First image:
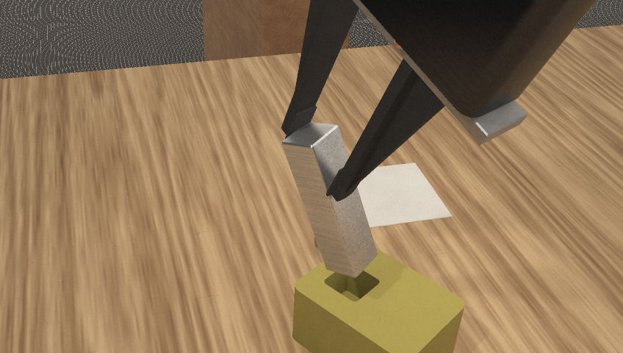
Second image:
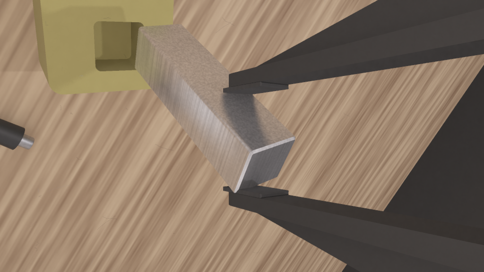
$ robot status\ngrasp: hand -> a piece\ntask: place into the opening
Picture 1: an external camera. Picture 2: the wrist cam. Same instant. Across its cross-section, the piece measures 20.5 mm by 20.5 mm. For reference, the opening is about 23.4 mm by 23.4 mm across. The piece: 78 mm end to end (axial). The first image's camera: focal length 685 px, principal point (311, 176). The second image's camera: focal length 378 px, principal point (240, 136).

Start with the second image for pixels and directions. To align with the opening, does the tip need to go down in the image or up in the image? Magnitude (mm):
Down, 5 mm

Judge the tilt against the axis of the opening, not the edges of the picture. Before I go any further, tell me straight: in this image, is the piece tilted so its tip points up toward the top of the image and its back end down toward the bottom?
Yes

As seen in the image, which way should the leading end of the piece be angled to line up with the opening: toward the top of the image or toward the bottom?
bottom

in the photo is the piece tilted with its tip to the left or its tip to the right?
left

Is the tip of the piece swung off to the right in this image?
No.

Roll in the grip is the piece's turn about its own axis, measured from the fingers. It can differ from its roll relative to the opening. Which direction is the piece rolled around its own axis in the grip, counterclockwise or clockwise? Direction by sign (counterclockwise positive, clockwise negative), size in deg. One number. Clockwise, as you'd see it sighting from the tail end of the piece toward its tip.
+18

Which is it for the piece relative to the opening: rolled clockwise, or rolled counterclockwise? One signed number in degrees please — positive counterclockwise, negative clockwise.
+2
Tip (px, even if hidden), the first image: (352, 262)
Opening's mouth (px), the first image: (351, 281)
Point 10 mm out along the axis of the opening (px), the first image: (353, 268)
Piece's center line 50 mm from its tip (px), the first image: (325, 182)
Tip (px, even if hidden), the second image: (157, 45)
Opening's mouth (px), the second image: (120, 46)
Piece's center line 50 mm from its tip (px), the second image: (220, 115)
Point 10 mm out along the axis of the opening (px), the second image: (126, 51)
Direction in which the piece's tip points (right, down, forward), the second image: [-0.58, -0.64, 0.50]
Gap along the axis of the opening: 24 mm
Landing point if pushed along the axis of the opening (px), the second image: (140, 34)
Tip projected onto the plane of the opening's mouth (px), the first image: (348, 296)

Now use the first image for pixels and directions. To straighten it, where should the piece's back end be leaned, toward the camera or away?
It should be leaned toward the camera.

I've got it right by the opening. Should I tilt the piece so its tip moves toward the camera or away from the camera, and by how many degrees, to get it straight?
Tip away from the camera, 3°

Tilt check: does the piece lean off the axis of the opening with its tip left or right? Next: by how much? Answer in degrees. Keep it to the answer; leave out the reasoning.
Right, 20°

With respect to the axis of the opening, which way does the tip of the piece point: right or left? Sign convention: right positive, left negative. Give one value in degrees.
+20
